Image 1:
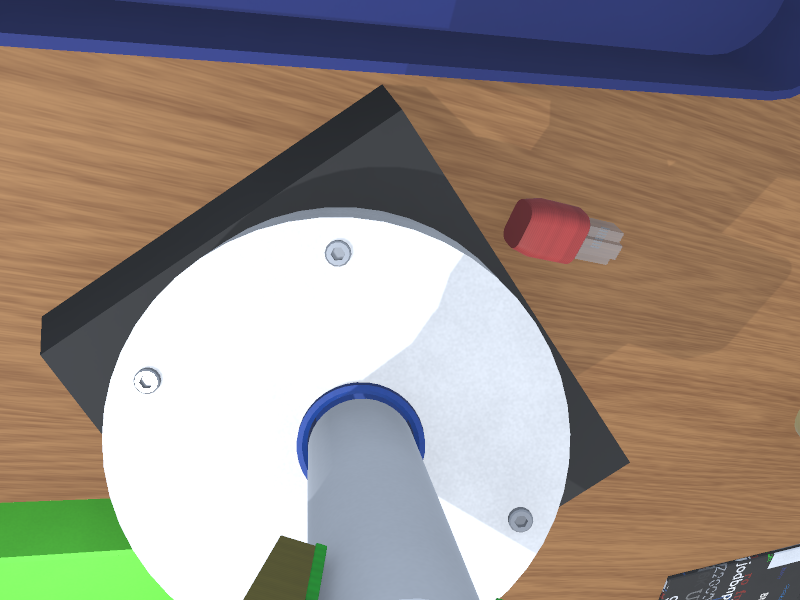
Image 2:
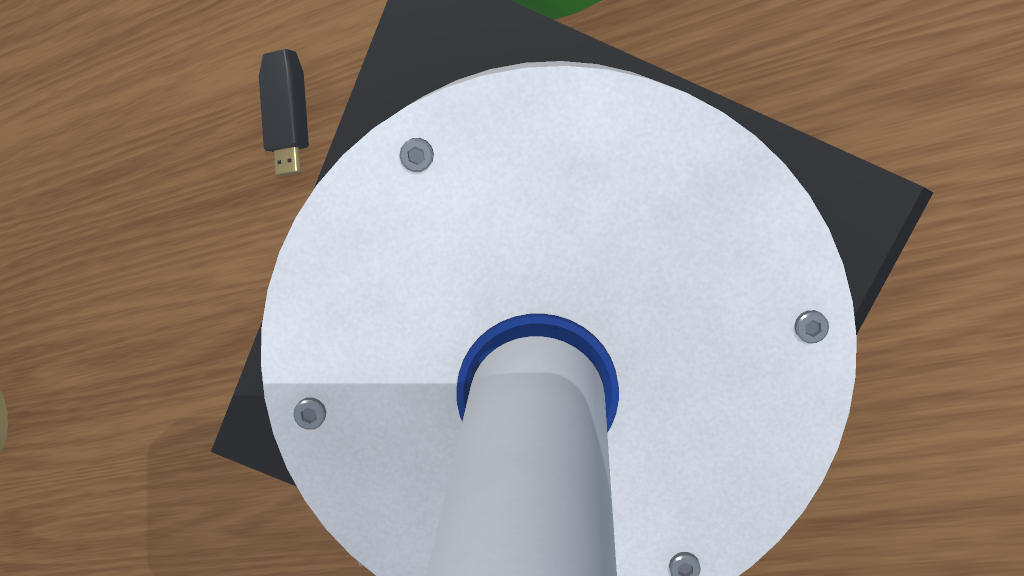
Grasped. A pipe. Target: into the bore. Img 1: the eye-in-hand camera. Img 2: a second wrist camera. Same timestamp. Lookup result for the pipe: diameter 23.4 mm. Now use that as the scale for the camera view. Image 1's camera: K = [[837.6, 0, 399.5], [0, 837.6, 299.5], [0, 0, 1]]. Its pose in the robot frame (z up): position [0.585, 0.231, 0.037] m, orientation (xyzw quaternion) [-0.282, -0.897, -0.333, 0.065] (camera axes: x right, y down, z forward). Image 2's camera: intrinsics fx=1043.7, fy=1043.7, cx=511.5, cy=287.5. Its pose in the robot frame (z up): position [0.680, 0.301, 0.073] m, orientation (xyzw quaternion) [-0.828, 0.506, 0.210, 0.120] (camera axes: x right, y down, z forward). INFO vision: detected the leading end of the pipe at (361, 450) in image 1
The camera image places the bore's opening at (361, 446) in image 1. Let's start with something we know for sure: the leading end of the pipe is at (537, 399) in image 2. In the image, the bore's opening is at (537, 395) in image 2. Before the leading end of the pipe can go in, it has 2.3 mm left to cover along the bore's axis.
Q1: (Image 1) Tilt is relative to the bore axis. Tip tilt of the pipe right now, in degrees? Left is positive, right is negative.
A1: +4°

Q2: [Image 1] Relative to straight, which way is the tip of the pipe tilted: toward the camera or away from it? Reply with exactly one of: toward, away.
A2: away

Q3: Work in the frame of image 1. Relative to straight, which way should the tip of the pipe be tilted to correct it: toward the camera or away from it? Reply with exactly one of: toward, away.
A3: toward

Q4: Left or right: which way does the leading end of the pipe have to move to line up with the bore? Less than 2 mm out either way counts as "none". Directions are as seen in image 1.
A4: none
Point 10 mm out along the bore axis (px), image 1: (360, 463)
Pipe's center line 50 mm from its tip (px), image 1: (380, 549)
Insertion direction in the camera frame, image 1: [-0.04, -0.18, 0.98]
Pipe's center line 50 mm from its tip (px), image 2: (523, 560)
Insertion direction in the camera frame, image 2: [0.02, -0.24, 0.97]
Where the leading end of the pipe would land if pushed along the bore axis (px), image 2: (537, 395)
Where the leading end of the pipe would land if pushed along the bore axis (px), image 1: (361, 446)

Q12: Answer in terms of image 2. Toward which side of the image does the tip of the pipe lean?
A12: Right

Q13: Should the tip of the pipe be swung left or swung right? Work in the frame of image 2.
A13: It should be swung left.
